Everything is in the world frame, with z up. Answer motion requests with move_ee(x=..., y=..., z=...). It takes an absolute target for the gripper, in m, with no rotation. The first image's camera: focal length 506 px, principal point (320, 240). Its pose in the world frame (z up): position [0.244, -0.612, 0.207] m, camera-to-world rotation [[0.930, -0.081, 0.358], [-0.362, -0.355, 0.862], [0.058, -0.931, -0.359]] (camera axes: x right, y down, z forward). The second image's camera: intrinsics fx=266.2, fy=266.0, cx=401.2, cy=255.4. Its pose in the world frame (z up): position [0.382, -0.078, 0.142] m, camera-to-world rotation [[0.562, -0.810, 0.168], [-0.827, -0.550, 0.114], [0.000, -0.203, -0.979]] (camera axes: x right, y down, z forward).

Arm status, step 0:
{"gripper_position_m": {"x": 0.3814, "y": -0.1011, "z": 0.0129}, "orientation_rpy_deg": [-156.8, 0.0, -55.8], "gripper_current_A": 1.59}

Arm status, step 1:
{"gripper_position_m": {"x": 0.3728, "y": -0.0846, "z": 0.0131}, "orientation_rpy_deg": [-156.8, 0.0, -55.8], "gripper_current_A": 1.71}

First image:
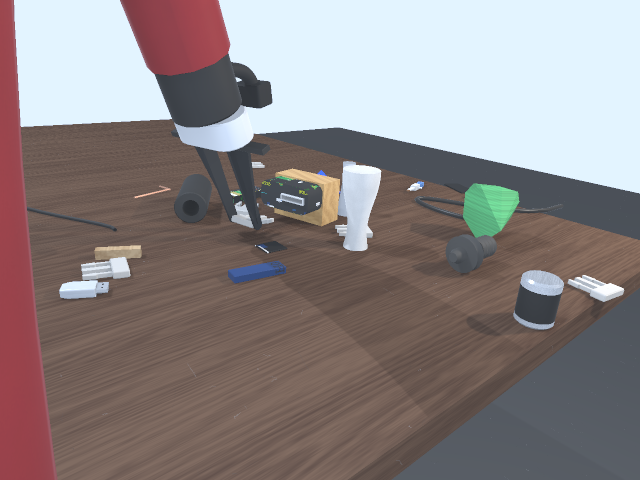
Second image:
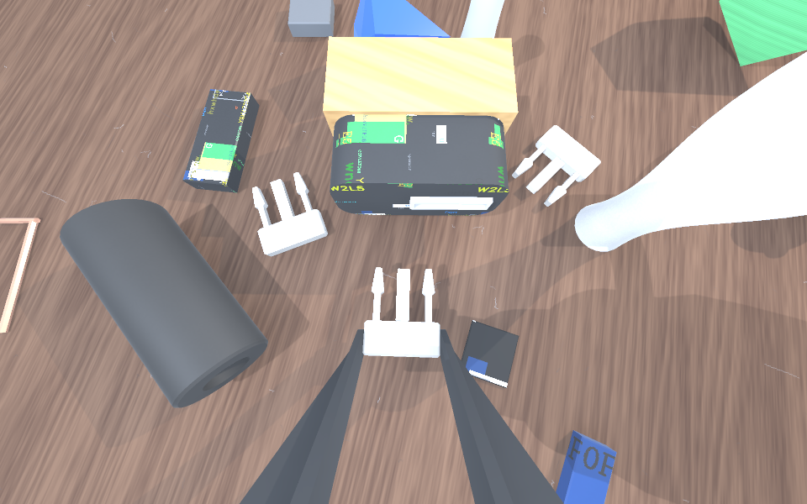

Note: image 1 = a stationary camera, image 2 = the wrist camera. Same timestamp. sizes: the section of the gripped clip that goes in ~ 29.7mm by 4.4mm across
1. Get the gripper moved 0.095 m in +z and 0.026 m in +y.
move_ee(x=0.3728, y=-0.0586, z=0.1081)
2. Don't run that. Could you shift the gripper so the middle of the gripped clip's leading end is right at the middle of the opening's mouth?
move_ee(x=0.4035, y=-0.0873, z=0.0343)
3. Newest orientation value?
[-156.8, 0.0, -55.8]
